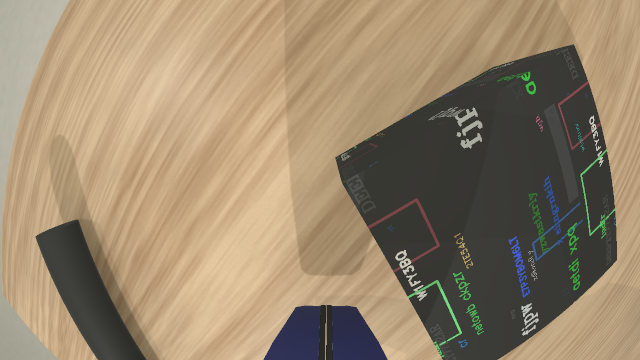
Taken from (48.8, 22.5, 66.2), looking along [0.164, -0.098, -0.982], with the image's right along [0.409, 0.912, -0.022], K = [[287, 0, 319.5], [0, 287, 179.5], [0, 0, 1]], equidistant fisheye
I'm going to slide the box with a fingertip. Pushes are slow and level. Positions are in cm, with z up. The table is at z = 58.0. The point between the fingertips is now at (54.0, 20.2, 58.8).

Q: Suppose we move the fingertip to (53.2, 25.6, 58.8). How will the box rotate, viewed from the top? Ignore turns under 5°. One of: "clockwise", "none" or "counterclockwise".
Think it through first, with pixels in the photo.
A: The push goes from (326, 311) to (479, 222).
In the photo, it goes mostly right.
The center of mass is at (493, 212). Projected to the push's height, it's at (474, 201).
The push's line passes below the center of mass.
Pushing right, below the center of mass, turns it counterclockwise.
Answer: counterclockwise
